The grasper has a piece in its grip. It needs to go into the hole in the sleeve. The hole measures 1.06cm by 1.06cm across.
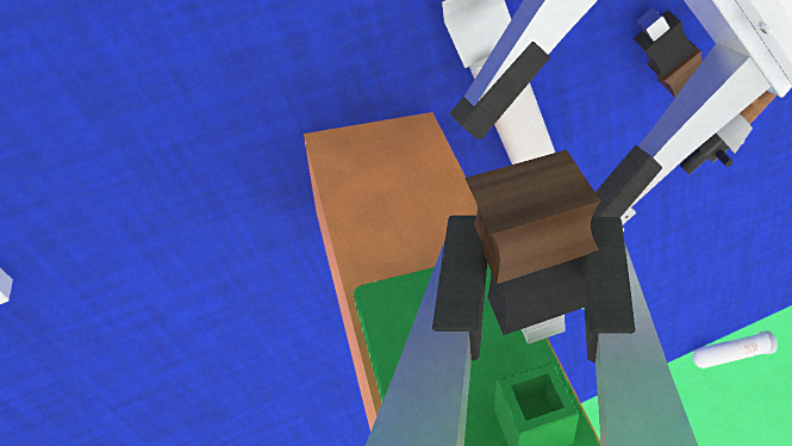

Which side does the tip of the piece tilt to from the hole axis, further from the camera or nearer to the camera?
Further
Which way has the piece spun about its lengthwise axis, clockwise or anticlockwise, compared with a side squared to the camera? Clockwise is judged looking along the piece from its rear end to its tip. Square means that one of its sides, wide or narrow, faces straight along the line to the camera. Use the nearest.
Anticlockwise
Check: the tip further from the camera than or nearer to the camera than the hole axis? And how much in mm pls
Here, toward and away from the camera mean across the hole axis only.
3 mm further
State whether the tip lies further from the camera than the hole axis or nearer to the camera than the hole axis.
Further
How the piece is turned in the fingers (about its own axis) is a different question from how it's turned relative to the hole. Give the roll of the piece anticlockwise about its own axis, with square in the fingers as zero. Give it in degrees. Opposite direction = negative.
22
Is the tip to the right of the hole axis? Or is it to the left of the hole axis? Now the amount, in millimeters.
2 mm left
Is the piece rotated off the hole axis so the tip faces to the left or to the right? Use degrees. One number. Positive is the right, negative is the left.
6
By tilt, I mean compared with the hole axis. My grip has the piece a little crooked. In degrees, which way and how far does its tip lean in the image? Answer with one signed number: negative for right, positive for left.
-6°
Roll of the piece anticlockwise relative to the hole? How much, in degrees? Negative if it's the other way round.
-2
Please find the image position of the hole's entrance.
(537, 396)
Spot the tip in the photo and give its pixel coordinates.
(539, 323)
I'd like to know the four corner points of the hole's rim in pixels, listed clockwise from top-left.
(510, 385), (547, 373), (564, 407), (526, 420)
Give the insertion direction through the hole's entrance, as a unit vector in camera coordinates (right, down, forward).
[-0.08, 0.78, 0.62]
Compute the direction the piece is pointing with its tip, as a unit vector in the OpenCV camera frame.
[0.04, 0.76, 0.64]
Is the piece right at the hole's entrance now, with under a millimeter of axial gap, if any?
No
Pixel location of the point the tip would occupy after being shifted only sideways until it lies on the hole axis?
(545, 335)
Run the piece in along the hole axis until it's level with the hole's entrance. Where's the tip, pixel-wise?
(531, 384)
